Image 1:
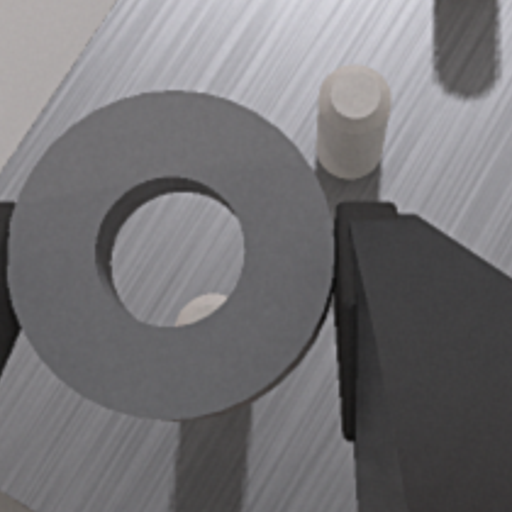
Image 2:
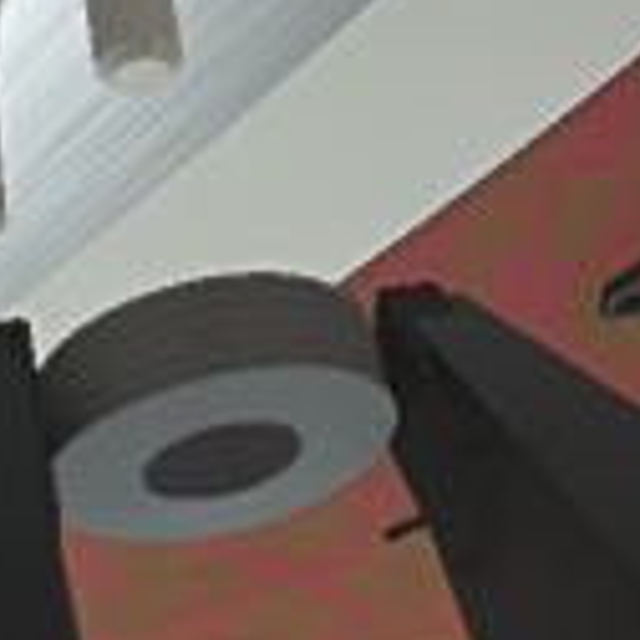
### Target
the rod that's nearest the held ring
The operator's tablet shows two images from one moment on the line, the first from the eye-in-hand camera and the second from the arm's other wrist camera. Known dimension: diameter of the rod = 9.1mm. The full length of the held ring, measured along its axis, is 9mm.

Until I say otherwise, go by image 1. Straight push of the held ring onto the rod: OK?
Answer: No. Tilt the held ring's tail end 3° right and 6° toward the top of the picture, pivoting on its leading end. Then guide it straight on.
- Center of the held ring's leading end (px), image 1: (181, 262)
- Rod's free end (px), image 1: (212, 329)
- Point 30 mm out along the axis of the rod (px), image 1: (197, 274)
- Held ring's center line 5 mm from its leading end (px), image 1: (175, 256)
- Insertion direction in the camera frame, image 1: [0.00, 0.34, 0.94]
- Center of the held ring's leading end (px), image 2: (201, 371)
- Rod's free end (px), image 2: (141, 77)
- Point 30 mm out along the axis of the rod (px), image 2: (184, 354)
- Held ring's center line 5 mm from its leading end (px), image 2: (212, 419)
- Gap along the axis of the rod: 31.4 mm
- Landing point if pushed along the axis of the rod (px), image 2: (155, 82)
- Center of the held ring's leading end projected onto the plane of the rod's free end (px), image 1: (199, 322)

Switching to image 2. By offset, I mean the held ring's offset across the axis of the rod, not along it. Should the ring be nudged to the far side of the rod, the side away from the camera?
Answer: No

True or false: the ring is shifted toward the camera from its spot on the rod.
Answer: False

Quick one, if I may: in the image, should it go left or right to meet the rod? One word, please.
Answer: left

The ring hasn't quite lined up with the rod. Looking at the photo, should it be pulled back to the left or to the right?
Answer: It should be pulled back to the left.
